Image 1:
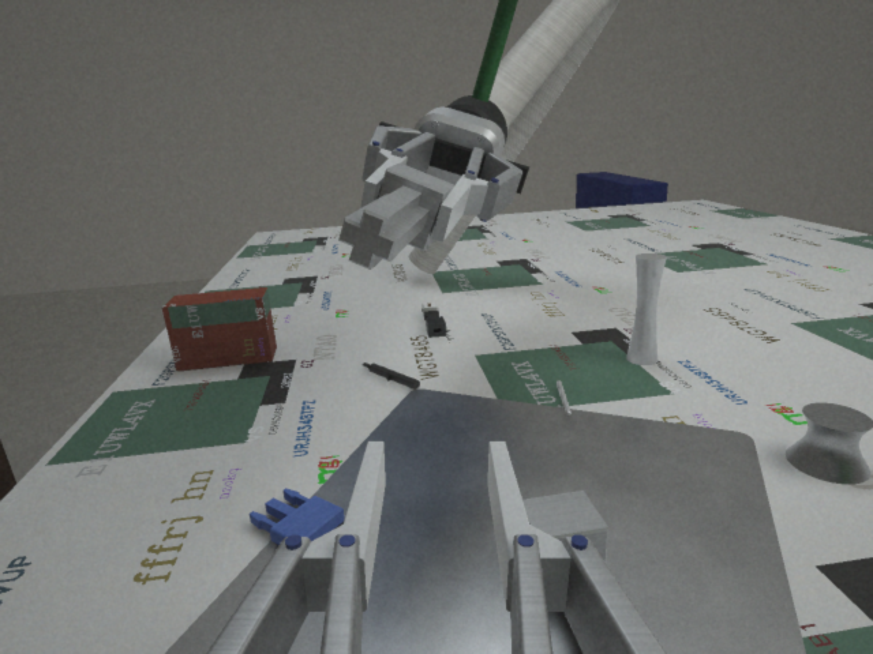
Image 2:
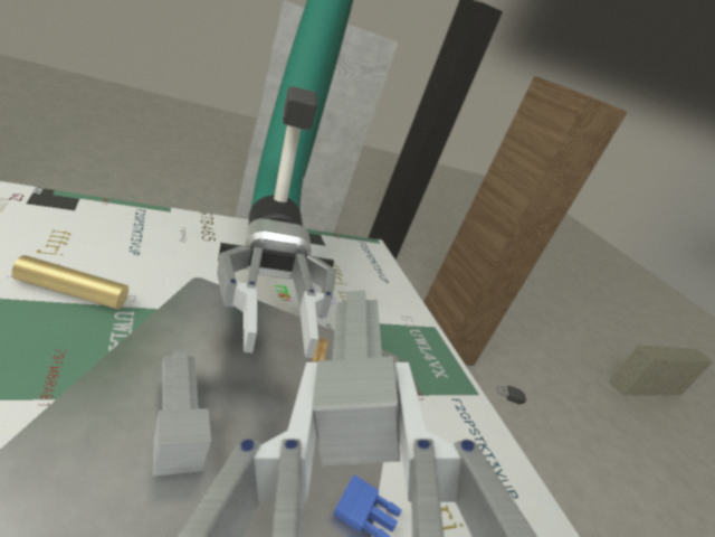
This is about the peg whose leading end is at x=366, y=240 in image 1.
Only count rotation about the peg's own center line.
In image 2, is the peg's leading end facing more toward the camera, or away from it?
Away
